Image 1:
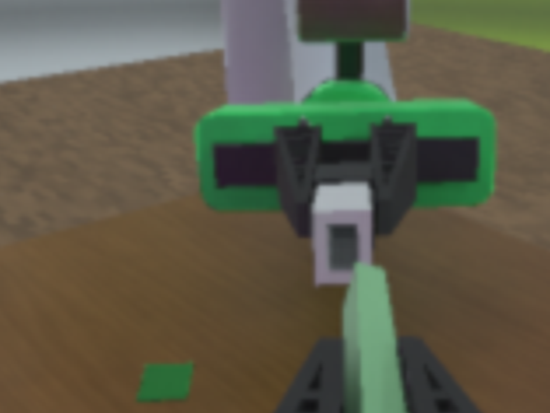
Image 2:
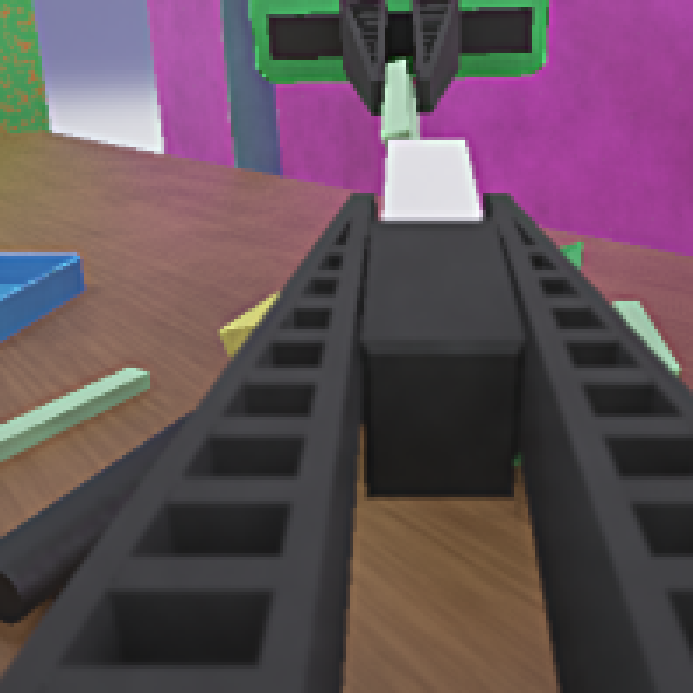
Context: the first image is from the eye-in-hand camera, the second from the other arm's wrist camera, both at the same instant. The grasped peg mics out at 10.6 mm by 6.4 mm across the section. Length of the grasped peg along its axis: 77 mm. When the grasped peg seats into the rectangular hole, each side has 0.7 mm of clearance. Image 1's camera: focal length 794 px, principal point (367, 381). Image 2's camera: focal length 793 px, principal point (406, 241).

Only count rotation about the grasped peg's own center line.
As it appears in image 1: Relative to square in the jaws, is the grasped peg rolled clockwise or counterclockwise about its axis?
Clockwise

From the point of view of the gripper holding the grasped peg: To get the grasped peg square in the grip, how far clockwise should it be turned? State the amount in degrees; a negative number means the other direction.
-14.6

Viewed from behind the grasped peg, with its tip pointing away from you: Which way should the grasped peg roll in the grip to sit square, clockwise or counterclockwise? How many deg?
14.6° counterclockwise

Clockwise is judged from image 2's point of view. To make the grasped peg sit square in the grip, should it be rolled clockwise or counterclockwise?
Clockwise
